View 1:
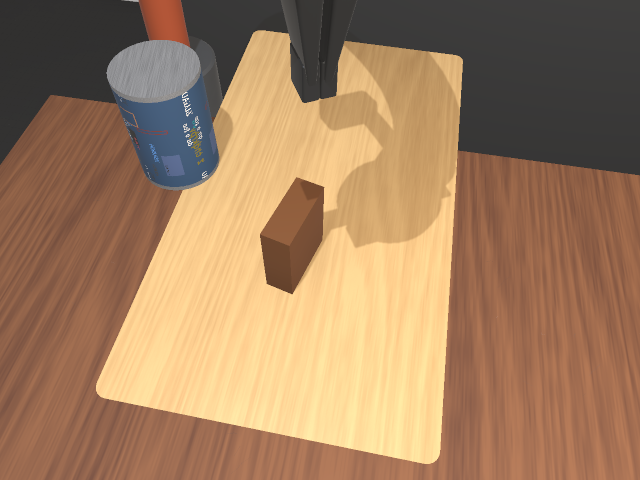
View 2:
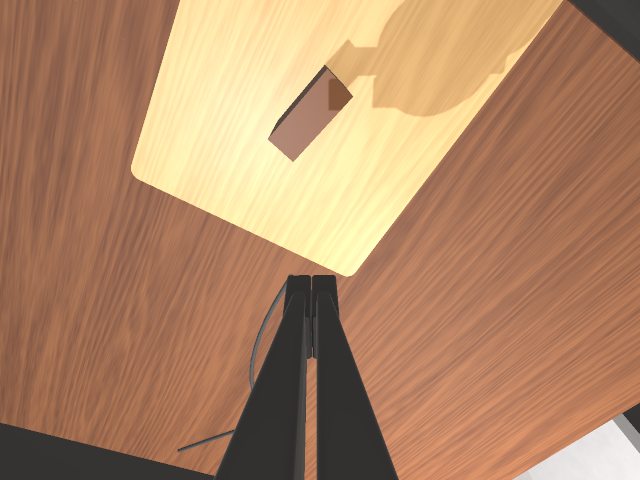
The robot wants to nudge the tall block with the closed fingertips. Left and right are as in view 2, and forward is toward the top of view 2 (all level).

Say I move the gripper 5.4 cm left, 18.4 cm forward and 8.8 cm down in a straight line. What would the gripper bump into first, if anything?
Nothing
